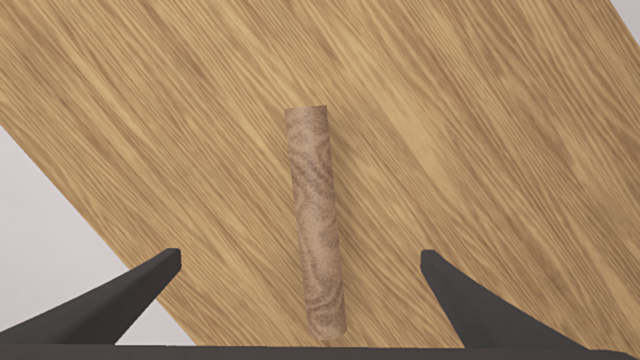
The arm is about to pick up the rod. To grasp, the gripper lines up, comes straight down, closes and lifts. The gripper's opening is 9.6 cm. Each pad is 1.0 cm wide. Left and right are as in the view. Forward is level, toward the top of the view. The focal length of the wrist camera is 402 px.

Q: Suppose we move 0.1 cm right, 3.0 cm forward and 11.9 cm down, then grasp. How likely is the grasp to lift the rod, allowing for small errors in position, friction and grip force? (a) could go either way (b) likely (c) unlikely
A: b
